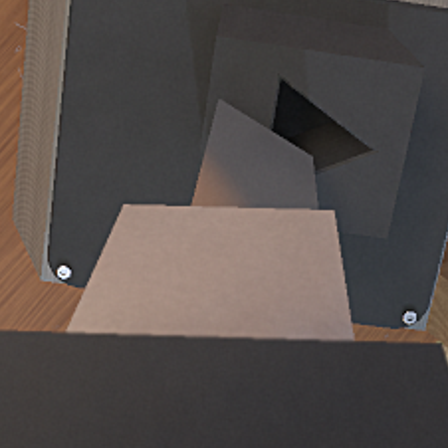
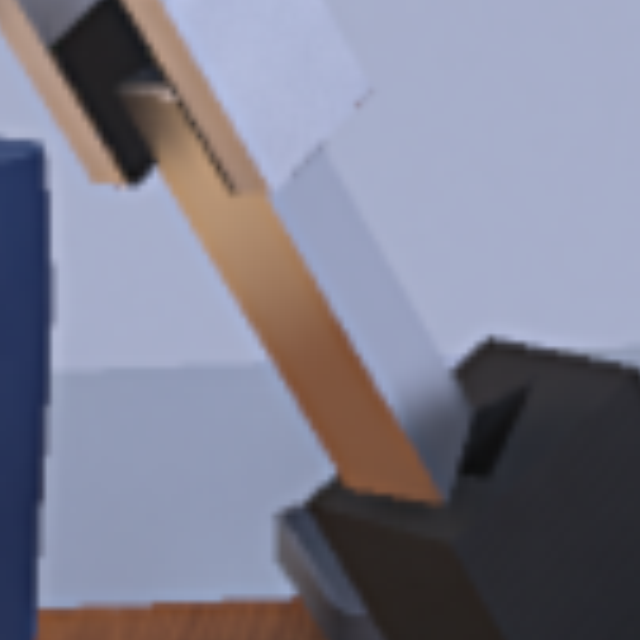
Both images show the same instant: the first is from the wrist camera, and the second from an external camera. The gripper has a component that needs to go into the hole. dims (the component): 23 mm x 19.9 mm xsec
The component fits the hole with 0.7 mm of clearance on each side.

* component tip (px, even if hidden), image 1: (249, 150)
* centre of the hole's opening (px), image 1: (305, 141)
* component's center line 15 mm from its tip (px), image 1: (245, 180)
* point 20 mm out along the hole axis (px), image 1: (312, 178)
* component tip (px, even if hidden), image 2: (425, 473)
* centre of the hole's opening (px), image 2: (470, 435)
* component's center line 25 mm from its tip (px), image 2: (353, 350)
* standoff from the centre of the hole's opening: 2.2 mm
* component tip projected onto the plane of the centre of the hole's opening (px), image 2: (431, 484)
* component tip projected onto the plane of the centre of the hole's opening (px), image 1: (249, 147)
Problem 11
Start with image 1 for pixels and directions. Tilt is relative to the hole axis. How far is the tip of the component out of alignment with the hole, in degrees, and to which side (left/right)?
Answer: 2.3 degrees, right
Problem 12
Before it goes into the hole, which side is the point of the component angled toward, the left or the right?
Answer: It's angled toward the right.
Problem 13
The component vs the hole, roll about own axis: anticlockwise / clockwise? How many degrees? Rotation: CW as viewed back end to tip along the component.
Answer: 5.8 degrees anticlockwise
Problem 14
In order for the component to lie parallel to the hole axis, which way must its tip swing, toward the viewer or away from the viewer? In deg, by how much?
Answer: 1.6 degrees away
